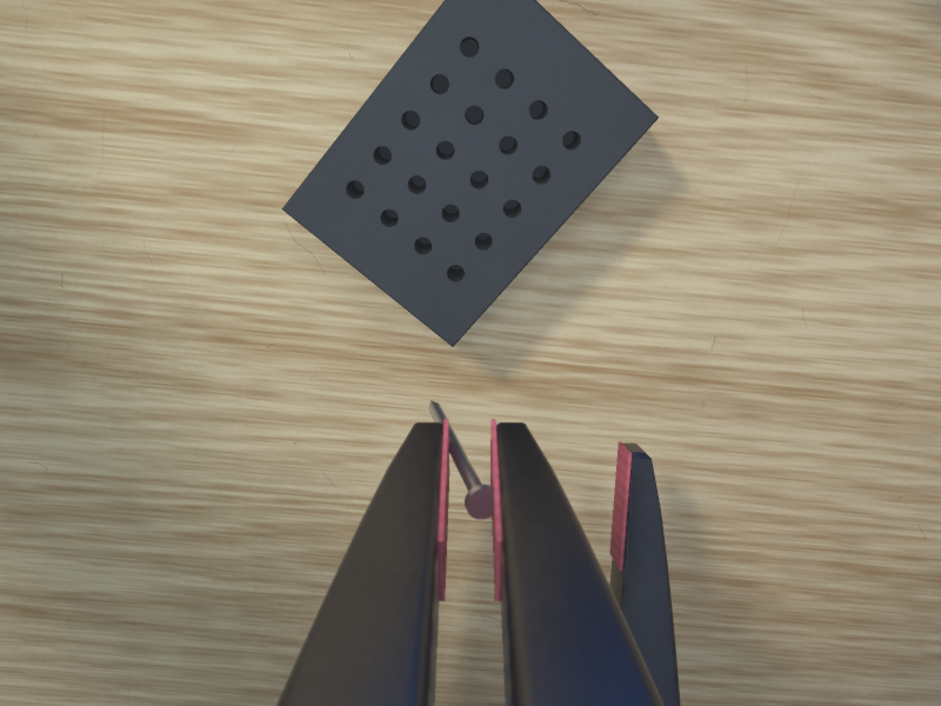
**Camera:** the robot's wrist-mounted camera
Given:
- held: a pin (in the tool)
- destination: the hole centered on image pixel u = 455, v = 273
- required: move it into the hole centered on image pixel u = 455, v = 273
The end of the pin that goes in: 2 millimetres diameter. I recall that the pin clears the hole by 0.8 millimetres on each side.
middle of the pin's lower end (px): (431, 401)
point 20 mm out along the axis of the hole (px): (454, 298)
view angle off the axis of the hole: 14°
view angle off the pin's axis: 26°
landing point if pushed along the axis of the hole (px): (440, 321)
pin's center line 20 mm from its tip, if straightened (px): (424, 455)
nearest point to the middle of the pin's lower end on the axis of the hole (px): (451, 339)

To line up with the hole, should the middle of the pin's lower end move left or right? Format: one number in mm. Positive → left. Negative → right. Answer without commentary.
-2.3

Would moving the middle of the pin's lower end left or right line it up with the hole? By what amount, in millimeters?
right, 2.3 mm

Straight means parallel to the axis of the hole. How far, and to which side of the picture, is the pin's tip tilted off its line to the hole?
14° to the left

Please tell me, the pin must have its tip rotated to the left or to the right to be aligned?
To the right.

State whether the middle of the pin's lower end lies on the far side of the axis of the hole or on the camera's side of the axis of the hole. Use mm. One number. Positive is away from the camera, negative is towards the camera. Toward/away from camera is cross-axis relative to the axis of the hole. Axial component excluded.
+11.0
